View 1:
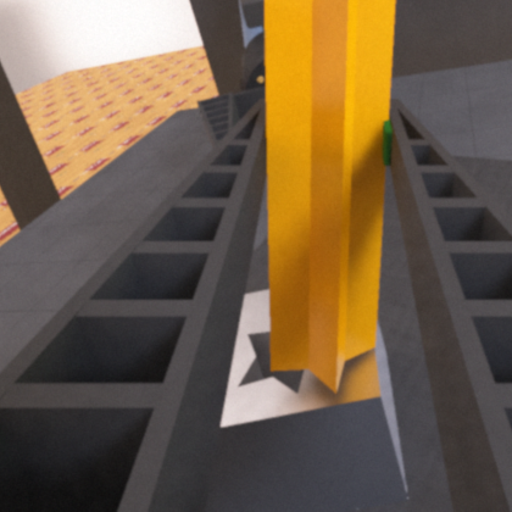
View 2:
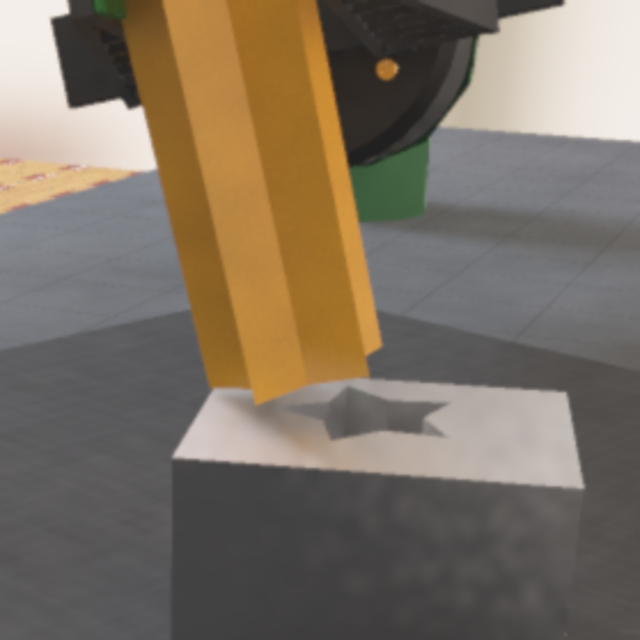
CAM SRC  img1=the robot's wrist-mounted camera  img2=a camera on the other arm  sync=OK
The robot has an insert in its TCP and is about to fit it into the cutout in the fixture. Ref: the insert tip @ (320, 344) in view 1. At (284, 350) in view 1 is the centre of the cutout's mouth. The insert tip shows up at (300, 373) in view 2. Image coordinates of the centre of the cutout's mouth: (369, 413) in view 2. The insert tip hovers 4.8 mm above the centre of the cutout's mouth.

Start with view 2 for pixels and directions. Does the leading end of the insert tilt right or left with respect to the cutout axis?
Right

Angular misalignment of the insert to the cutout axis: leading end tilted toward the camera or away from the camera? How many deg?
Toward, 1.1 degrees

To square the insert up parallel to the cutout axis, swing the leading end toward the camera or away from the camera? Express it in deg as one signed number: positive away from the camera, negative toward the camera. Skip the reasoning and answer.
1.1

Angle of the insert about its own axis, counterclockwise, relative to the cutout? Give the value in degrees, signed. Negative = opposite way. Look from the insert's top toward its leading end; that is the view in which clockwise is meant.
-2.5

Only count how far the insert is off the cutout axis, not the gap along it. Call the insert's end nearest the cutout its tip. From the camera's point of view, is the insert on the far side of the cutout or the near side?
The far side

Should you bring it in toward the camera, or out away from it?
In toward the camera
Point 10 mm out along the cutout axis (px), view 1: (276, 325)
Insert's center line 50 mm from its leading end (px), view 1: (322, 196)
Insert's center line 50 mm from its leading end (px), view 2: (236, 78)
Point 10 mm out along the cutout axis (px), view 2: (373, 357)
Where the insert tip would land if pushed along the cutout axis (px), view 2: (299, 399)
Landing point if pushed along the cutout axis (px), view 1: (323, 356)
